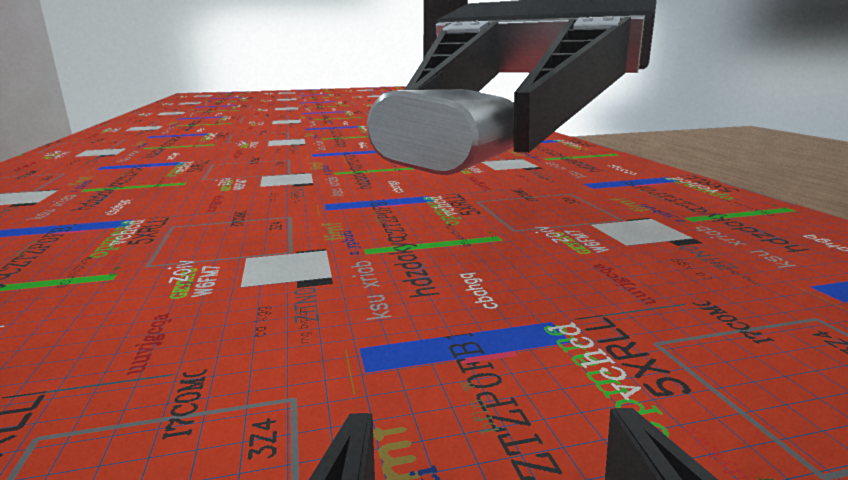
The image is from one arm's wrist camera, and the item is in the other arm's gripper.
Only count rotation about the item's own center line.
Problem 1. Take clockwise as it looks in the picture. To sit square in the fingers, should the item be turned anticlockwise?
Yes
